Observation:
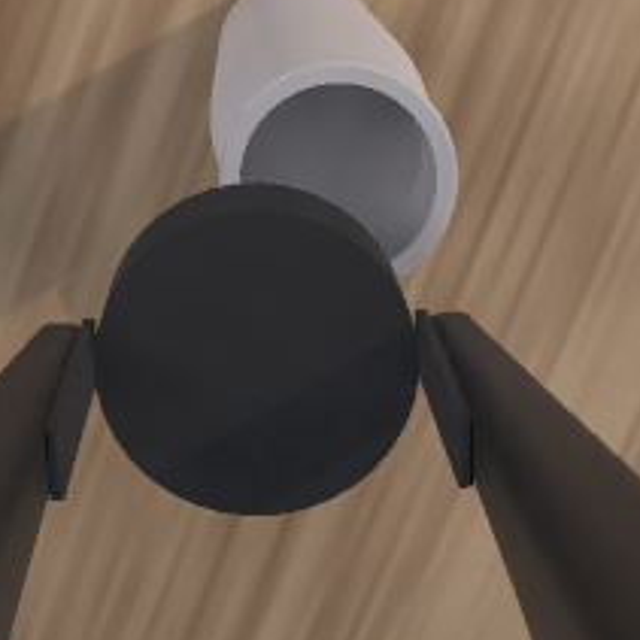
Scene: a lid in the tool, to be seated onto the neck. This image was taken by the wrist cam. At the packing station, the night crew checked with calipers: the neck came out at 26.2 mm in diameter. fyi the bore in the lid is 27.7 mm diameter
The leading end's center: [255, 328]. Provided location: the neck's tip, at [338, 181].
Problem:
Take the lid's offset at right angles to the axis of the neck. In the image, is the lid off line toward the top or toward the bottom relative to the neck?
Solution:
Toward the bottom
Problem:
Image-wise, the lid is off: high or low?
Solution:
Low
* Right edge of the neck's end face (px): [453, 178]
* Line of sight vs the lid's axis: 17°
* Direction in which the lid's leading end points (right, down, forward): [-0.09, -0.08, 0.99]
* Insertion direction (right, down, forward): [-0.09, -0.08, 0.99]
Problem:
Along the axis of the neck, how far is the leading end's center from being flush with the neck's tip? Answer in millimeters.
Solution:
Can't tell exactly from nearly end-on: probably 0 to 12 mm. A look from the side would settle it.
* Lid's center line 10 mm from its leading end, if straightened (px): [256, 357]
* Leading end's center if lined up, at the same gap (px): [341, 189]
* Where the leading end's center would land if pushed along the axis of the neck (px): [254, 316]
